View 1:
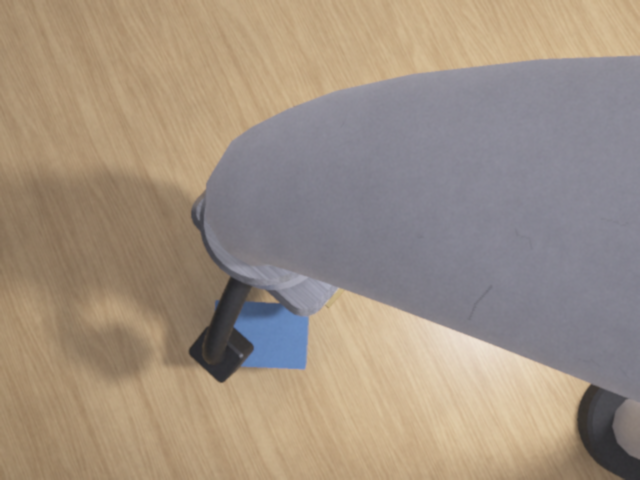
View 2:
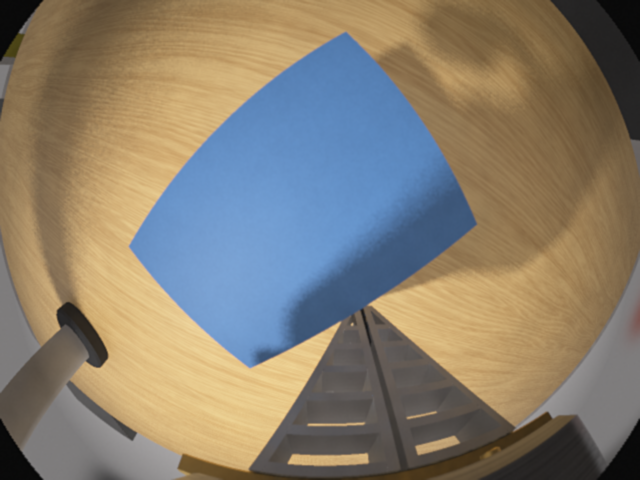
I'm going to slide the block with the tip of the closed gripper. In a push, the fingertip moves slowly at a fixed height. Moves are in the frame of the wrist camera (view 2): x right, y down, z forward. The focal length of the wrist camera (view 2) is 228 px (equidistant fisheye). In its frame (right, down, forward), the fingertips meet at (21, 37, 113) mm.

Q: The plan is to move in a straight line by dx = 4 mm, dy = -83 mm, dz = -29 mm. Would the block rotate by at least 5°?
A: Yes

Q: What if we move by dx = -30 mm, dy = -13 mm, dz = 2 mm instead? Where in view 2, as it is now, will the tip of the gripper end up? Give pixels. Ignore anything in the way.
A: (301, 286)

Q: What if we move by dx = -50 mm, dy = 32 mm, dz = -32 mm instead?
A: (253, 396)

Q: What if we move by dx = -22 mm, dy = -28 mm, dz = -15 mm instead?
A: (317, 260)

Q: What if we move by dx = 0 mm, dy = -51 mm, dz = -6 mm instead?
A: (363, 211)
